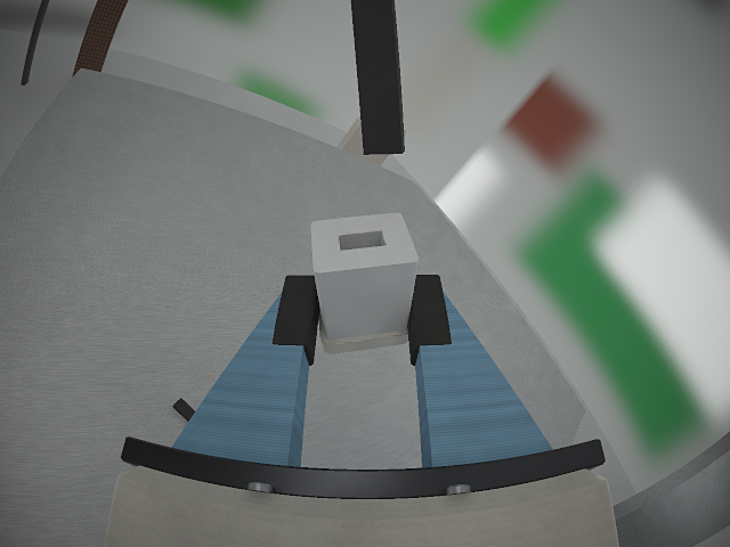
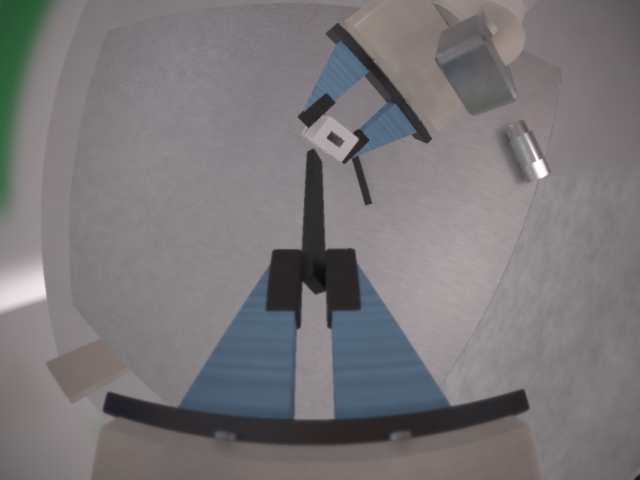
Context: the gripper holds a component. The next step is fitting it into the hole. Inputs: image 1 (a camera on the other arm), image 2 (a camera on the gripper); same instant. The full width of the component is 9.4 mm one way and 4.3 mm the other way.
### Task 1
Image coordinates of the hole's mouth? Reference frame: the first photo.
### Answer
[361, 239]
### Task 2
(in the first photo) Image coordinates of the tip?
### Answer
[384, 152]
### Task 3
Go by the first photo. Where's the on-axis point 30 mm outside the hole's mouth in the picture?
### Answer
[359, 115]
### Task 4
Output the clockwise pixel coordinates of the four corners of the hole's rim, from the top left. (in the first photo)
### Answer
[338, 234], [381, 230], [385, 244], [340, 249]
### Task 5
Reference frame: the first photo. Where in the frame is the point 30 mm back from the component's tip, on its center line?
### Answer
[375, 32]
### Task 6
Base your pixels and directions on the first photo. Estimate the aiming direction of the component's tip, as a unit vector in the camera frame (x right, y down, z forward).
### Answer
[0.07, 0.87, 0.48]
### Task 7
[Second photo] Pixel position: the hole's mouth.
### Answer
[335, 139]
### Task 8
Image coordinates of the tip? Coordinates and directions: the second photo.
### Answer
[314, 156]
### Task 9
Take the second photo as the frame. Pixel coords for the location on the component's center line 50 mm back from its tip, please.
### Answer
[314, 214]
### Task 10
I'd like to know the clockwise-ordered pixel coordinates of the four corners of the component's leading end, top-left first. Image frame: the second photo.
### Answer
[306, 151], [314, 148], [322, 161], [315, 164]
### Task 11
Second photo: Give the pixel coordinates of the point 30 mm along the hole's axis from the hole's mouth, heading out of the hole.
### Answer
[350, 148]
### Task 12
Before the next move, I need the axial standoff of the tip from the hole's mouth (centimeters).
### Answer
1.44 cm
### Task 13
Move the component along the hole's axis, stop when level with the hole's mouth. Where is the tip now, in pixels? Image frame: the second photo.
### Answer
[310, 151]
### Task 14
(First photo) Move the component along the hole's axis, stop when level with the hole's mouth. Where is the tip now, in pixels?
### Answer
[382, 201]
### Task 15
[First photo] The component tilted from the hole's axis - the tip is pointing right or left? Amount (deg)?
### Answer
Right, 4.5°
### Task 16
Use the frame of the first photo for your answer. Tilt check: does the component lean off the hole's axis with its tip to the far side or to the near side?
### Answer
Near side
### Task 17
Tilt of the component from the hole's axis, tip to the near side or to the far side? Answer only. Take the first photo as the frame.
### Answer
Near side
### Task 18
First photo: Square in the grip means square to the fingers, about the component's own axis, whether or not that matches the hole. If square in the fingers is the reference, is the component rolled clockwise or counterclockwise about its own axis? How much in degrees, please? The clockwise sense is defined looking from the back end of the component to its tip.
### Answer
Counterclockwise, 27.5°
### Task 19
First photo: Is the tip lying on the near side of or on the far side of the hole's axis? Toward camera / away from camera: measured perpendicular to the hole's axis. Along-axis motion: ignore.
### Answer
Far side
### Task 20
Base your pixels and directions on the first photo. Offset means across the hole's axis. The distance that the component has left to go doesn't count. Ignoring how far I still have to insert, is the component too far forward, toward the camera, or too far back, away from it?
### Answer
It's too far back.
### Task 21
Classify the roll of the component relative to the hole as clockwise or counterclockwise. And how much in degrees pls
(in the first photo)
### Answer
Clockwise, 23.2°
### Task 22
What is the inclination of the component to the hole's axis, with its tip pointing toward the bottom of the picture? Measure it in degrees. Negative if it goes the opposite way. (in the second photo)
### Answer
-15.5
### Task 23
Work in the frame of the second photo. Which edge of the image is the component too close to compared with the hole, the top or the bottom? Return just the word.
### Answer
bottom
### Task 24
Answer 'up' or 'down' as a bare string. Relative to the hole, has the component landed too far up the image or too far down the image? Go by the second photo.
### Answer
down
